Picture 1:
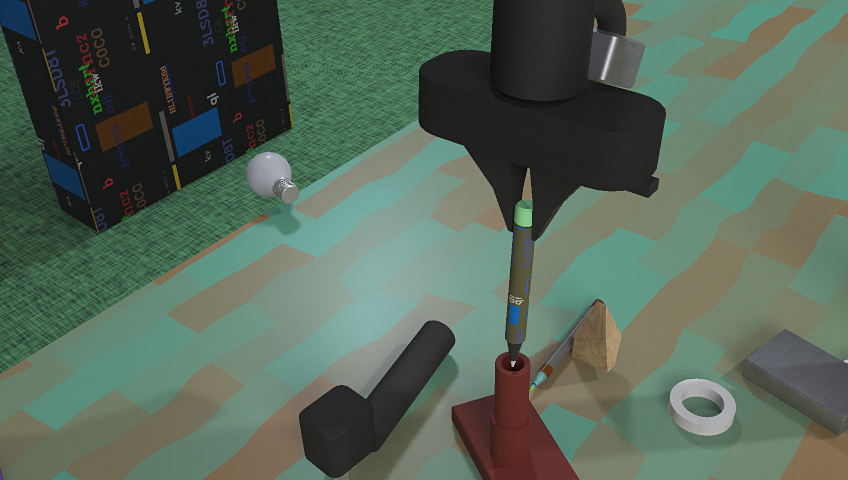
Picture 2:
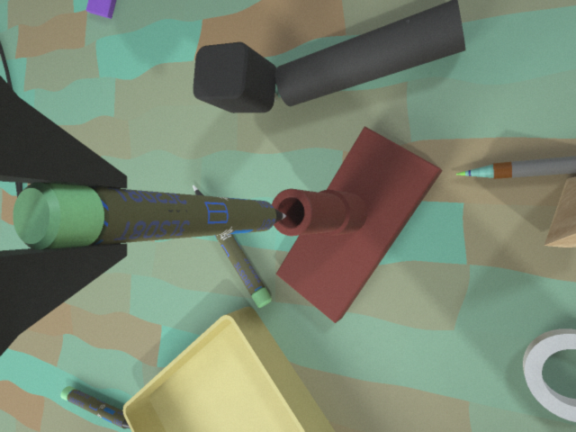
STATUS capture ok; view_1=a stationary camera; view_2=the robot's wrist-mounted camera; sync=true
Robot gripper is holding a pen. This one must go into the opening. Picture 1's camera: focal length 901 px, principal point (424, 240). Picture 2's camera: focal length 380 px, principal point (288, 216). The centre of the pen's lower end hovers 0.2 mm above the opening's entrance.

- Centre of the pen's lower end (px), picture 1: (512, 366)
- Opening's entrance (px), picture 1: (512, 362)
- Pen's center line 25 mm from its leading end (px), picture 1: (515, 329)
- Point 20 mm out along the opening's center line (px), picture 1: (513, 334)
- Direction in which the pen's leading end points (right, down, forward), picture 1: [-0.01, 0.84, 0.54]
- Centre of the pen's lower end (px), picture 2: (284, 216)
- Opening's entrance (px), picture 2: (290, 212)
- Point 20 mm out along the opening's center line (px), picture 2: (264, 211)
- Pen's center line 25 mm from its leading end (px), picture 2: (254, 216)
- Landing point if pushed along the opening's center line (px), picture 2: (284, 215)
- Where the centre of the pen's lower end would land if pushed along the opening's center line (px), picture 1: (512, 366)
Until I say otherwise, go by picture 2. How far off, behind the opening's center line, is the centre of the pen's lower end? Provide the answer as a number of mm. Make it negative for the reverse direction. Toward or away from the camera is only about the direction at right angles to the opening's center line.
2.5
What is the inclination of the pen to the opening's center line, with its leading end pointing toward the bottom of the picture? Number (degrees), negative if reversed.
0
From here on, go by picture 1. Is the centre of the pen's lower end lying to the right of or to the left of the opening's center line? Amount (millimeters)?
0.0 mm
